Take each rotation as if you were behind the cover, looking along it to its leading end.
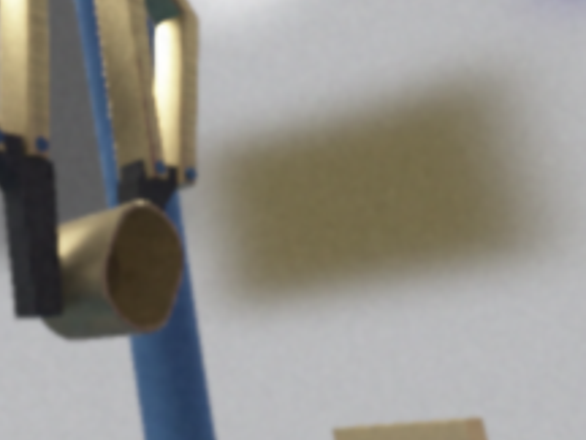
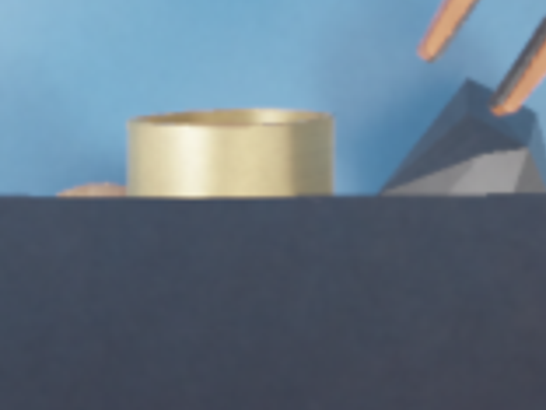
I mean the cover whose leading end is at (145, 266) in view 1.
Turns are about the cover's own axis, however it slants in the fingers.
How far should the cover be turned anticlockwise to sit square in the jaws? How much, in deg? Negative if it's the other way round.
-31
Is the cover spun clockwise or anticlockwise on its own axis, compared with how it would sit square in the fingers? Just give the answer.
anticlockwise
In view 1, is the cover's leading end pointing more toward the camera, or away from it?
toward
